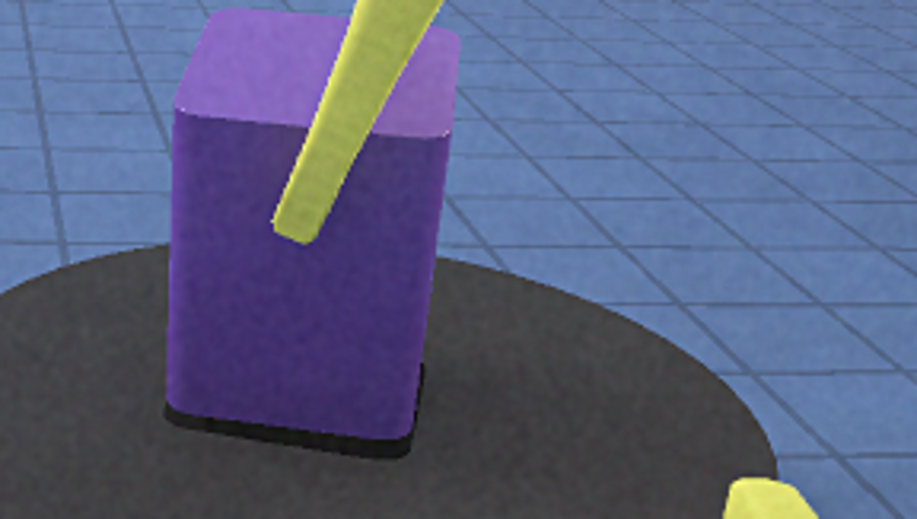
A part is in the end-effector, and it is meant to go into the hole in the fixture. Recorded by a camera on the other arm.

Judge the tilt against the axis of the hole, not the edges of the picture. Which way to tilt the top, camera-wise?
Away from the camera.
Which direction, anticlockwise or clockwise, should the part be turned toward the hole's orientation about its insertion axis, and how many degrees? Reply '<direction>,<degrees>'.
clockwise,3
